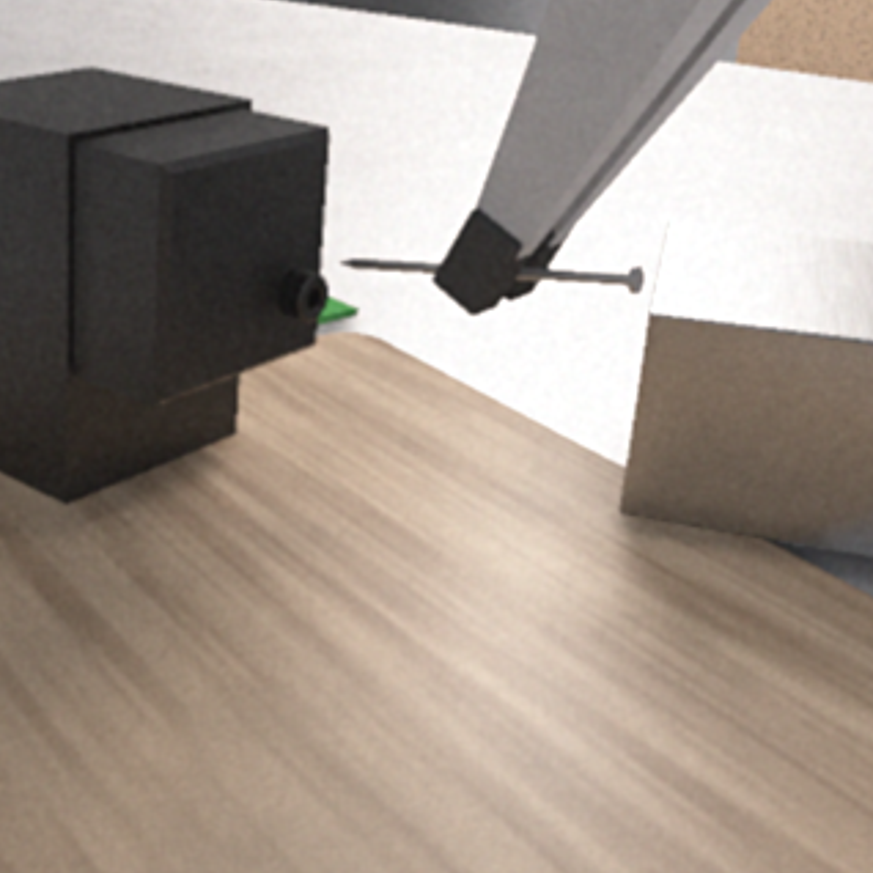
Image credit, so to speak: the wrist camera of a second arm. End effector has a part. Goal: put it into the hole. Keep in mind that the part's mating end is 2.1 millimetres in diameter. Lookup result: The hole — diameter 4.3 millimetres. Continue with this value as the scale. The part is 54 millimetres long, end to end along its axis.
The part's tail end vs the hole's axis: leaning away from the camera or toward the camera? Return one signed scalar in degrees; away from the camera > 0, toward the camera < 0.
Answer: 2

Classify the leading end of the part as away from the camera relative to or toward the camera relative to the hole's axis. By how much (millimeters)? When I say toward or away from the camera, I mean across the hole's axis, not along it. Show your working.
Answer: Leading end at (338, 262), hole at (315, 298)
Gap along the axis ≈ 4.5 mm
Pushed straight in, it lands at (318, 256)
Its miss has a component of 9.0 px toward the camera
Scale that way ≈ 3.26 px/mm
Offset = 9.0 / 3.26 = 2.8 mm
Answer: 2.8 mm toward

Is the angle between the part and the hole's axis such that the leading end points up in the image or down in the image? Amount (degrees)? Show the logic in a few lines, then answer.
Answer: Leading end at (338, 262)
50 mm back along its center line: (616, 278)
If it were straight, that would be at (598, 335)
The difference has a component of 59.8 px up in the image
At about 6.54 px/mm, that's 59.8 / 6.54 = 9.1 mm
Its tail end leans asin(9.1 / 50) = 10° that way, so its leading end points down in the image
Answer: 10° down
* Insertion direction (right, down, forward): [-0.72, -0.26, 0.65]
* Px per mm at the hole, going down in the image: 5.6
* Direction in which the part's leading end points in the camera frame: [-0.78, -0.08, 0.62]
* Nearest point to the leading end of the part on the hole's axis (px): (335, 304)
